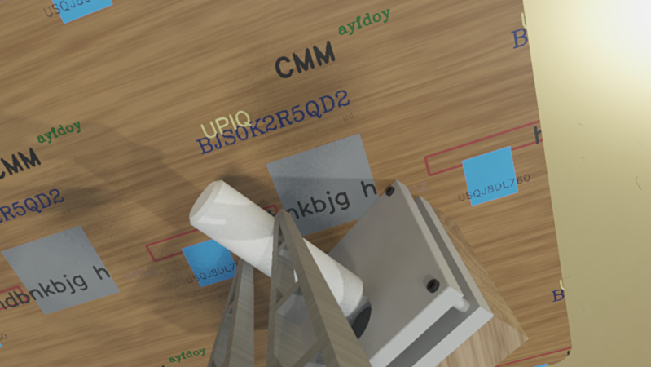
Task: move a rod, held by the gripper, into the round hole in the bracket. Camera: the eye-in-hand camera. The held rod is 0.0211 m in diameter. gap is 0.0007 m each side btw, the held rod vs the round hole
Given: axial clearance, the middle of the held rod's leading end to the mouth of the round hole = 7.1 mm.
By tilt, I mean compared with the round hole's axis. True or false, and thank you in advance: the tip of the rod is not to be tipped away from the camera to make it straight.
True

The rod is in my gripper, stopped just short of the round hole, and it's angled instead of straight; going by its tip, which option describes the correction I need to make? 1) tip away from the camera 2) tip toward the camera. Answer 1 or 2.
2

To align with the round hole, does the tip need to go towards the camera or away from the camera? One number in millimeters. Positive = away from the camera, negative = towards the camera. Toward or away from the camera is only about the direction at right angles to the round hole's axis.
1.2

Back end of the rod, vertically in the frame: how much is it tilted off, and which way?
3°, up

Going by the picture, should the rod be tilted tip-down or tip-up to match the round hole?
tip-up
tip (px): (348, 300)
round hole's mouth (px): (352, 321)
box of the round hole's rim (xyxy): [336, 298, 369, 345]
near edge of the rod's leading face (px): (358, 305)
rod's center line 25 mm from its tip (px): (305, 270)
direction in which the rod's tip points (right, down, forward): [0.77, 0.57, 0.28]
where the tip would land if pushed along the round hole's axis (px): (361, 307)
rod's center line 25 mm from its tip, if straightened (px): (303, 272)
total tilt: 3 degrees
